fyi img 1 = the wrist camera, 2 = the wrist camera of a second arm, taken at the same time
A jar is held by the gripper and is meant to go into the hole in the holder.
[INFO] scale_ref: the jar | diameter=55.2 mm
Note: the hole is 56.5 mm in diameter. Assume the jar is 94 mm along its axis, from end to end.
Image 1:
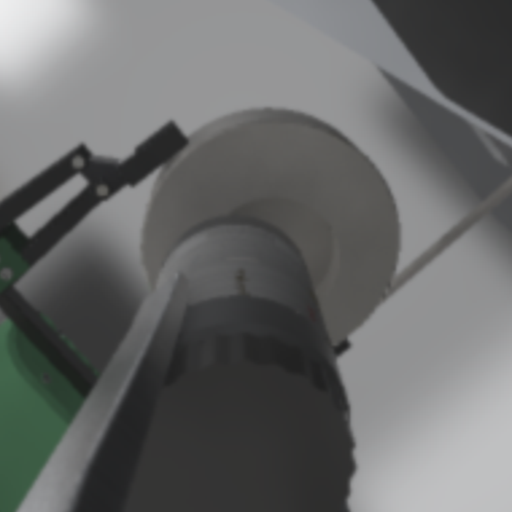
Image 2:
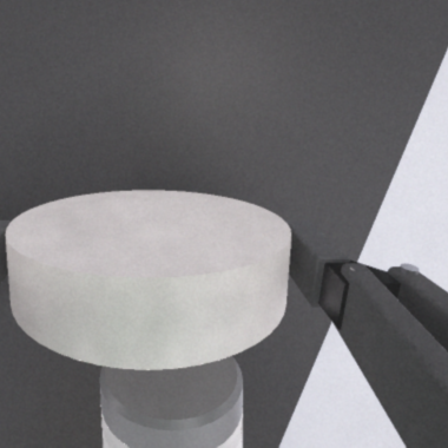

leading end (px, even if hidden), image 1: [234, 284]
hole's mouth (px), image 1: [272, 262]
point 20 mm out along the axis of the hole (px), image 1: [278, 283]
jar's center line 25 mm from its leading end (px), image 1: [235, 316]
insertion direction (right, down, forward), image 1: [-0.06, -0.21, 0.98]
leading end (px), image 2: [170, 366]
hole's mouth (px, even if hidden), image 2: [135, 285]
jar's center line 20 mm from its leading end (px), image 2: [171, 411]
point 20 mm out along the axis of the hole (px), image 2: [136, 330]
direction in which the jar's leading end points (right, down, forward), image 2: [-0.03, -0.99, -0.15]
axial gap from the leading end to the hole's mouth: 28.2 mm
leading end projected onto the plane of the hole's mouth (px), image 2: [171, 300]
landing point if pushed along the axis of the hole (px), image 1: [230, 254]
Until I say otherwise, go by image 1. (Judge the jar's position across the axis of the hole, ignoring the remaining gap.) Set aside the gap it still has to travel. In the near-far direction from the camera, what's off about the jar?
It's too near the camera.
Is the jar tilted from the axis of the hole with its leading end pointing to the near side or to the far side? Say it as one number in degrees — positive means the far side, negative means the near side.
1
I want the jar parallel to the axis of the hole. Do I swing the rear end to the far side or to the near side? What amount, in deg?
1° to the far side
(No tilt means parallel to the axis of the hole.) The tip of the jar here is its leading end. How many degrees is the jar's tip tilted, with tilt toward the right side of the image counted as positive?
2°
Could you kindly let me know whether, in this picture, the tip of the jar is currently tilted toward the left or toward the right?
The tip is tilted toward the right.
